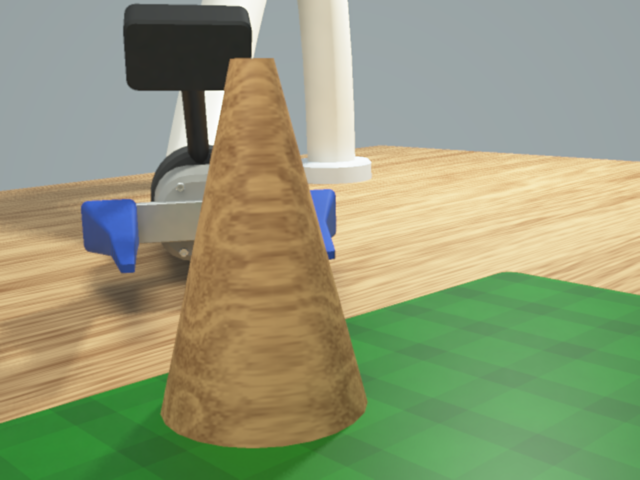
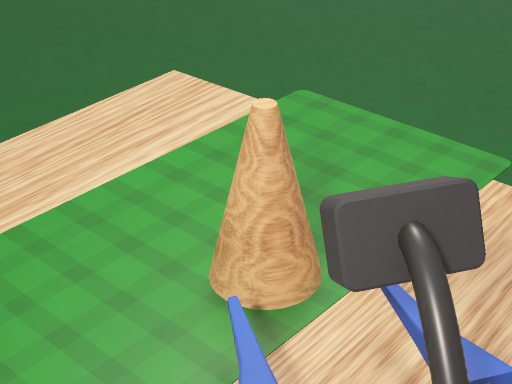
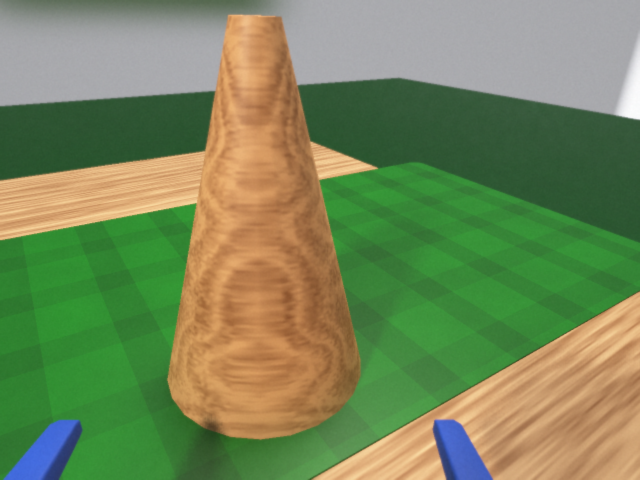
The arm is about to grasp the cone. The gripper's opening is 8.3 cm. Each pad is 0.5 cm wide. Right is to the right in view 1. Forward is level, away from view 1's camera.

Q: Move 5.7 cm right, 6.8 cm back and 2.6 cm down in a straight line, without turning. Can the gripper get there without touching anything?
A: No
